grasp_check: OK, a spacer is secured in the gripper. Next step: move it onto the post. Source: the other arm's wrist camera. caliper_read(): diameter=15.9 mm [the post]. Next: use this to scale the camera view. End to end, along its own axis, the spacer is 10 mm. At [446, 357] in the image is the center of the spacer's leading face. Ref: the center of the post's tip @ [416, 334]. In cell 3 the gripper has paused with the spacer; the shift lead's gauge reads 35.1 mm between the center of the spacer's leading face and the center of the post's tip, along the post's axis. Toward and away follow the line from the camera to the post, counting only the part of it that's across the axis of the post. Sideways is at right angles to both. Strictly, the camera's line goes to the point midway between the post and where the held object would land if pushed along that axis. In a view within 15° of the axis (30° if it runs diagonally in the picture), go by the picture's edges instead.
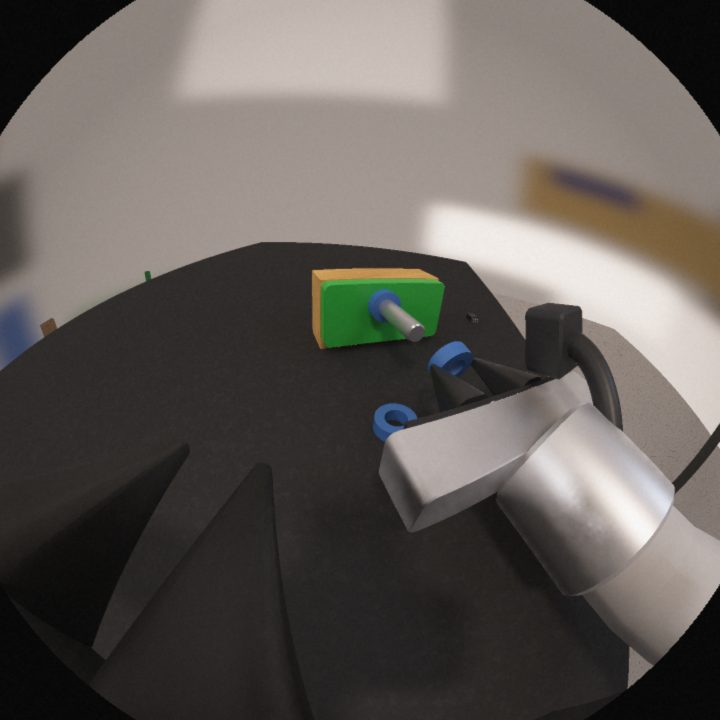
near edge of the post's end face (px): [411, 329]
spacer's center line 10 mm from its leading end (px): [454, 368]
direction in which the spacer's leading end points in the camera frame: [-0.36, -0.70, 0.61]
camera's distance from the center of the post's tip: 20.2 cm
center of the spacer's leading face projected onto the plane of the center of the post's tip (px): [420, 334]
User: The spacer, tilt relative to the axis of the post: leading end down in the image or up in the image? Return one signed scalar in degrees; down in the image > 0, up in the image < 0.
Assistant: -9
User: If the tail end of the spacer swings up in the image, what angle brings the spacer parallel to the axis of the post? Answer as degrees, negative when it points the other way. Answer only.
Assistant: 9
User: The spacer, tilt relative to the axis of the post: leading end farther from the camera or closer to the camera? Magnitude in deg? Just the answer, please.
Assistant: 11° closer
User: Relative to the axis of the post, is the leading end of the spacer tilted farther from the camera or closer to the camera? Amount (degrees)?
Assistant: 11° closer
